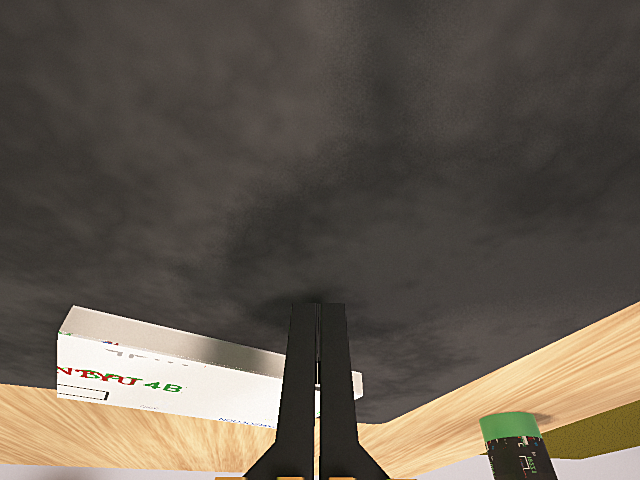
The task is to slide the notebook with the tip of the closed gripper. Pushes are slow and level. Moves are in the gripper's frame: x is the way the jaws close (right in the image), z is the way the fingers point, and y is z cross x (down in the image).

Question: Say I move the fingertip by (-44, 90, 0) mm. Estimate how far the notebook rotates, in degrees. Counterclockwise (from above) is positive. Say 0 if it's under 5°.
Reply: -26

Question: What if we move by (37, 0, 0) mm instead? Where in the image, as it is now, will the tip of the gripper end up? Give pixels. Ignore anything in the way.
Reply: (420, 320)
